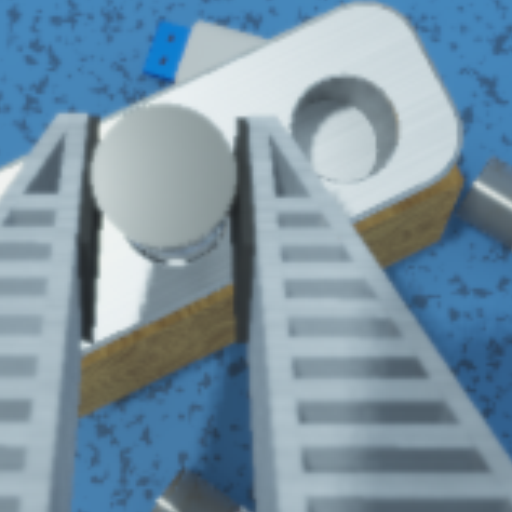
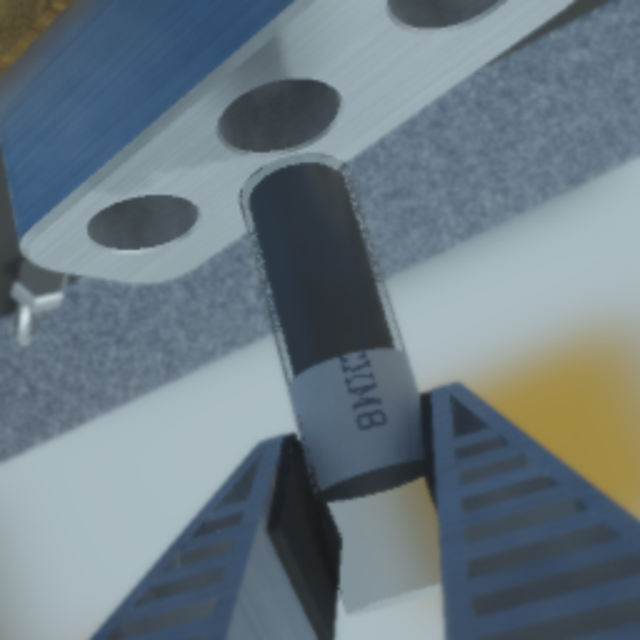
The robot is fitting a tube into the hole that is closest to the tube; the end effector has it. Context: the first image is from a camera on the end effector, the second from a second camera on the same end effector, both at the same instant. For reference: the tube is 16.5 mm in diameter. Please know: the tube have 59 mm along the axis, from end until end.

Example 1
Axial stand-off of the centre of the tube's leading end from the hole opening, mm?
10.6 mm

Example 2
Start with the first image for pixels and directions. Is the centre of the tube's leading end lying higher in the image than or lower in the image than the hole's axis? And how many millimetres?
lower, 0.5 mm

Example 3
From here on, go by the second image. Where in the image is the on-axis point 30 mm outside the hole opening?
(334, 304)

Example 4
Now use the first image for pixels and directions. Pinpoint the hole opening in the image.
(173, 210)

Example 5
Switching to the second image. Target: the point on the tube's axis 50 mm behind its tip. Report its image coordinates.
(390, 524)

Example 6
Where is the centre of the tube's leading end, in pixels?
(294, 182)

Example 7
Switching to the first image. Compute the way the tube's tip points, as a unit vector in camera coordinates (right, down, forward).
[0.01, 0.19, 0.98]

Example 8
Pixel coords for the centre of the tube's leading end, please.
(175, 209)

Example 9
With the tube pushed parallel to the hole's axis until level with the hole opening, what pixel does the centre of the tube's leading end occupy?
(177, 214)

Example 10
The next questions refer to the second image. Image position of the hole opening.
(280, 120)

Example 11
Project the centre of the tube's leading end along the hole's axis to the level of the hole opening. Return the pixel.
(275, 119)

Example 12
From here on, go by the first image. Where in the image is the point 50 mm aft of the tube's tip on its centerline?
(166, 181)

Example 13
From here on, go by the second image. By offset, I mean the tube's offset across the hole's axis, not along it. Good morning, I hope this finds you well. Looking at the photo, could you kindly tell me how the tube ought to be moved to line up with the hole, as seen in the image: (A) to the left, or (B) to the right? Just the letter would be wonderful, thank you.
B

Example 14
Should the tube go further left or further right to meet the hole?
right
